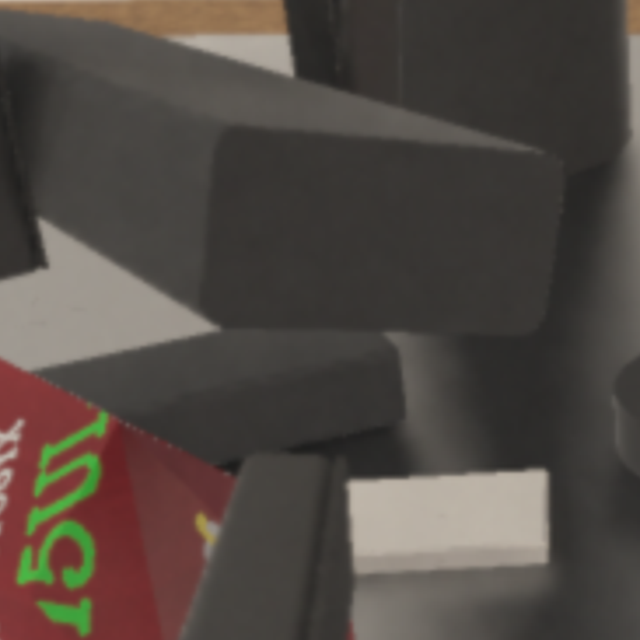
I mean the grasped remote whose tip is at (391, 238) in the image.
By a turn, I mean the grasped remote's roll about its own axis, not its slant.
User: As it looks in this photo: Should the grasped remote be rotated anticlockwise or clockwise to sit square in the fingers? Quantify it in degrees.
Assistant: anticlockwise, 16°
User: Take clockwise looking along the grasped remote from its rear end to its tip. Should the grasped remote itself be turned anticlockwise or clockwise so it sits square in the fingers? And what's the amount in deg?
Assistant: clockwise, 16°
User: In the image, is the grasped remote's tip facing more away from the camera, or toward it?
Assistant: toward
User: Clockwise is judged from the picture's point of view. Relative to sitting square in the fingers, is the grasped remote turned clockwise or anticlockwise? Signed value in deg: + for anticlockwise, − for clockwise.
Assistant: -16
